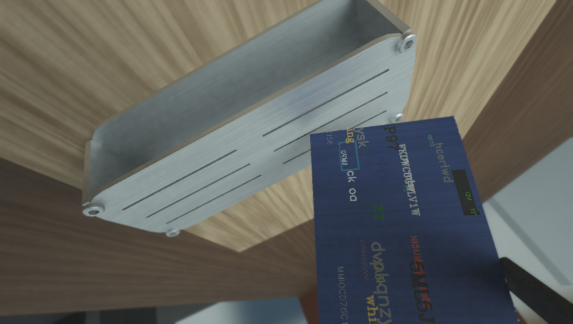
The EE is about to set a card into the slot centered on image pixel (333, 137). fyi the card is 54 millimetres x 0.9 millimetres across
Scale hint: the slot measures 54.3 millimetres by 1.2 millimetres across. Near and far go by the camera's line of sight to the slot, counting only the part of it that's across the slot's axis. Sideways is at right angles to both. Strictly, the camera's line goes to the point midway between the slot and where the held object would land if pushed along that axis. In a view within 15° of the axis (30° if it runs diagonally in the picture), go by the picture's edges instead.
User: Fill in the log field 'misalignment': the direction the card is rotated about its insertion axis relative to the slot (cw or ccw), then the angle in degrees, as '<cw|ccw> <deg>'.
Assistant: cw 3
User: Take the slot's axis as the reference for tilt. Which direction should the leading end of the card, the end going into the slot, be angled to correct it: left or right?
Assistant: left
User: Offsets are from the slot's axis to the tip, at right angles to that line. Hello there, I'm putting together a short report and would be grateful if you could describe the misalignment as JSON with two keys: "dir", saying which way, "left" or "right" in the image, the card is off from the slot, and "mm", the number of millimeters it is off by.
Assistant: {"dir": "right", "mm": 18}
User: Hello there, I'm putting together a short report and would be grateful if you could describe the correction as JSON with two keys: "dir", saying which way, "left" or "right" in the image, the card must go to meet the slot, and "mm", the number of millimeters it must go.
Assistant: {"dir": "left", "mm": 18}
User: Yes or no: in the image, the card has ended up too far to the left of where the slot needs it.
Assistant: No
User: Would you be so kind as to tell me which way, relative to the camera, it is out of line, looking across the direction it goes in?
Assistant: Toward the camera
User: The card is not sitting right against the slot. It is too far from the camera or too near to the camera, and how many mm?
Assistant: Too near to the camera, by 10 mm.
